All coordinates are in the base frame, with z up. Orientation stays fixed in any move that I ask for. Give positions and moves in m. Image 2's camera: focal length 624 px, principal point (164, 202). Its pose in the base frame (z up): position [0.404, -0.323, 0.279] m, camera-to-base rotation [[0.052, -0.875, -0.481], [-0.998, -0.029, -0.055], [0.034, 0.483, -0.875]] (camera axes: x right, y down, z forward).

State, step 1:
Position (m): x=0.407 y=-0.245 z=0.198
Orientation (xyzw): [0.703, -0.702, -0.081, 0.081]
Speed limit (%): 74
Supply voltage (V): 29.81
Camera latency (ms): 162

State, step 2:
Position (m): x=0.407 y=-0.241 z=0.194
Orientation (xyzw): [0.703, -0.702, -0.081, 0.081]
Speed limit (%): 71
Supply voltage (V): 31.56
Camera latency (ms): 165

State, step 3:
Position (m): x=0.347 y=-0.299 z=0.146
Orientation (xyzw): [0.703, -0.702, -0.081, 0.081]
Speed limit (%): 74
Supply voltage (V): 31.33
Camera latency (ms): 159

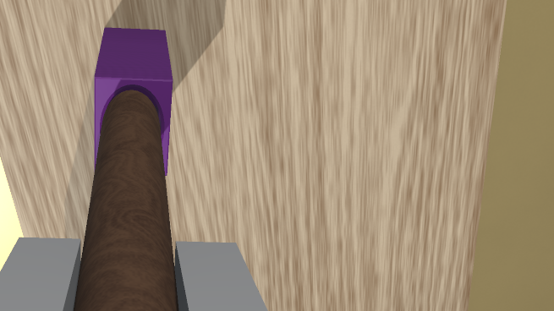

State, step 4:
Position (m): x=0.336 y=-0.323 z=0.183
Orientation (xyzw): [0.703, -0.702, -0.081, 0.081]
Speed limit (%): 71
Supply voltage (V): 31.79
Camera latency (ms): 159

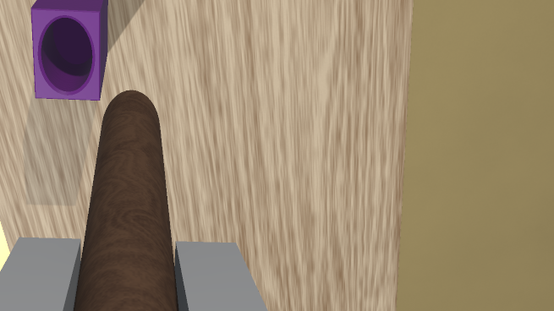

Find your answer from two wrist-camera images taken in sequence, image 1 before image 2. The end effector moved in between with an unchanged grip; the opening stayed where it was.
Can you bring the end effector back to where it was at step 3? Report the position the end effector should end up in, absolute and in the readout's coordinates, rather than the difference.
x=0.347 y=-0.299 z=0.146

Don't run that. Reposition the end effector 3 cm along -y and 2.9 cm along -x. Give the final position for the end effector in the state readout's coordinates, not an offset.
x=0.307 y=-0.353 z=0.183
